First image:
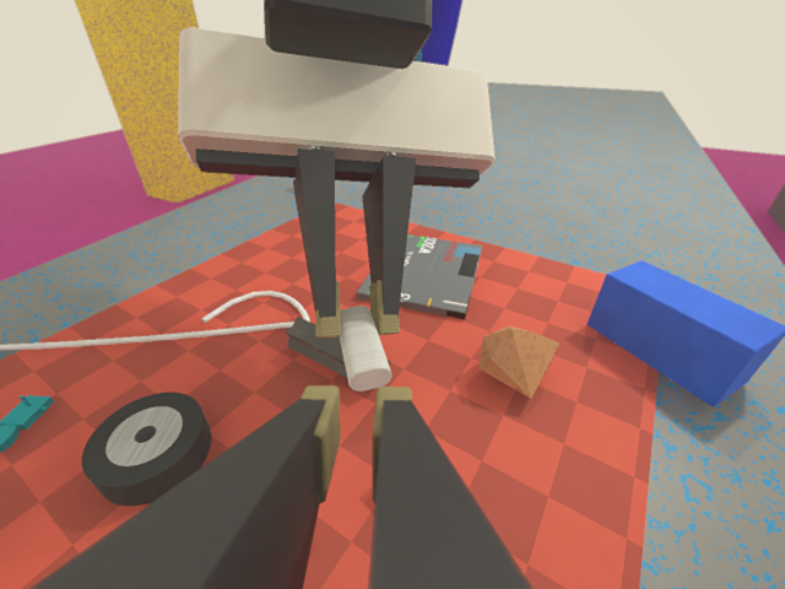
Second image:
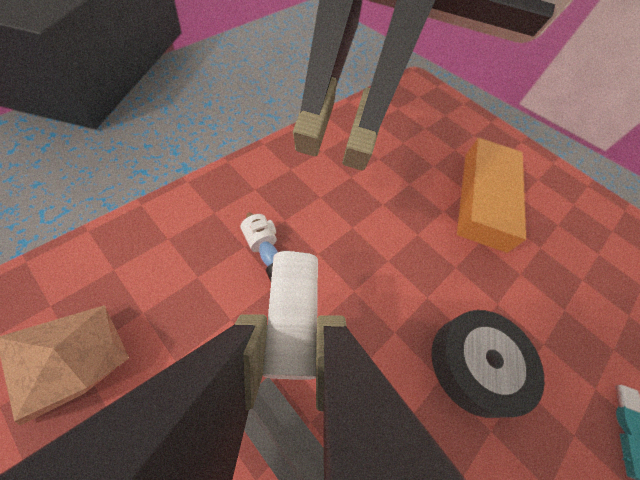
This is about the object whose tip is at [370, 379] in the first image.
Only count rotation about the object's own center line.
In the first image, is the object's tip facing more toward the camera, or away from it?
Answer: toward
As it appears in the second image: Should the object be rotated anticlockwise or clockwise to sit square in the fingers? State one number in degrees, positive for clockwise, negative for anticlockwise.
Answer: -12
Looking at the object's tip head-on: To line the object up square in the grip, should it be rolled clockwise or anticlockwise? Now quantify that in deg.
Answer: clockwise, 12 degrees
